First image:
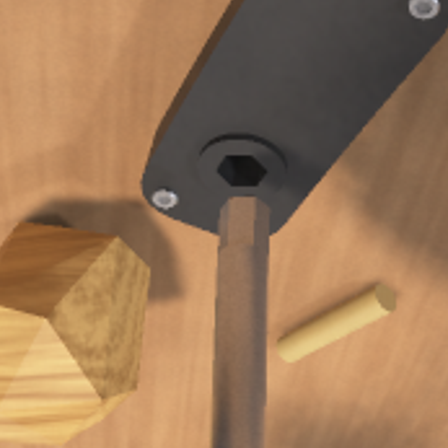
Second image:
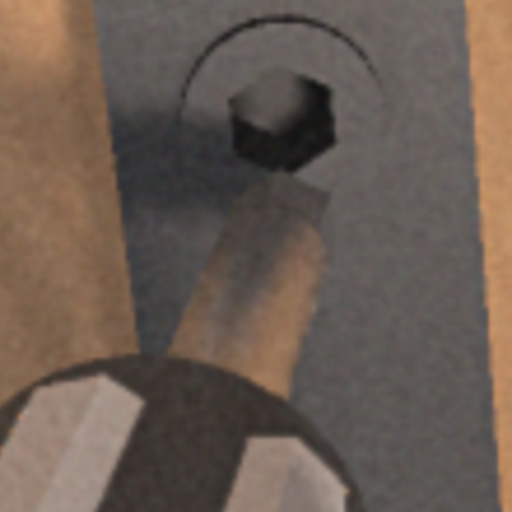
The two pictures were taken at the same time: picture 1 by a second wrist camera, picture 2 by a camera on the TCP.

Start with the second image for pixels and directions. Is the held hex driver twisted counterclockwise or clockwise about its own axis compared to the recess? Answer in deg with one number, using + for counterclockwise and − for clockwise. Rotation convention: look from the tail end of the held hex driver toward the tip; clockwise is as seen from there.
0
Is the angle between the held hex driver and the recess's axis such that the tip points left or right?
right
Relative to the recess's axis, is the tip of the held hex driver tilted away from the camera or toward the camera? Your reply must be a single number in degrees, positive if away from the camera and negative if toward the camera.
6
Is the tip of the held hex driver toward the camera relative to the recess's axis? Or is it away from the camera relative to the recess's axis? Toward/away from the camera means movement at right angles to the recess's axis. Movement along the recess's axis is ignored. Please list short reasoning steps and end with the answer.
The second image: tip at x=285, y=222, recess at x=282, y=121
The first image: tip at x=245, y=206, recess at x=241, y=171
Let g be the gap along the axis, d the offset away from the second image's camera, and s the offset to the right in the second image
s ≈ -1.1 mm
In the second image it looks 7.0 mm out along the axis: 0.33 g + 0.94 d + 0.01 s = 7.0
In the first image it looks 5.7 mm out along the axis: 0.71 g - 0.69 d - 0.14 s = 5.7
Solving: g = 11.2 mm, d = 3.5 mm
Answer: away
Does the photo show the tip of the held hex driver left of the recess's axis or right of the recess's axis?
left
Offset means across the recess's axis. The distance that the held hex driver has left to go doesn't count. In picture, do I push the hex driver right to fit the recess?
Yes
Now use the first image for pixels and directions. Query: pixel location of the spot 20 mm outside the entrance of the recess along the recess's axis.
x=223, y=256
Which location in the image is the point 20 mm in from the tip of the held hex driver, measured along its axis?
x=241, y=311
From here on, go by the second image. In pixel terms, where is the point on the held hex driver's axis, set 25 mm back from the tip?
x=243, y=334
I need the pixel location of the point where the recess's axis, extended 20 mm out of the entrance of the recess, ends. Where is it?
x=300, y=217
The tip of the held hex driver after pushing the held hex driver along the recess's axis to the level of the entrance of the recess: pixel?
x=276, y=168
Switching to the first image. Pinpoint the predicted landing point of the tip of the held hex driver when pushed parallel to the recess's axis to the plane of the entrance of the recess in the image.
x=254, y=160
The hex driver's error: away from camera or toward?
Toward the camera.
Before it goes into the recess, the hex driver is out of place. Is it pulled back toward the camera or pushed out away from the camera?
Pulled back
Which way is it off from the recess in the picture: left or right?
Right
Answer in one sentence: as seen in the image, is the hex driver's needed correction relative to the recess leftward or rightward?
Its needed correction is leftward.
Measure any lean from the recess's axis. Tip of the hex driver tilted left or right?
Left
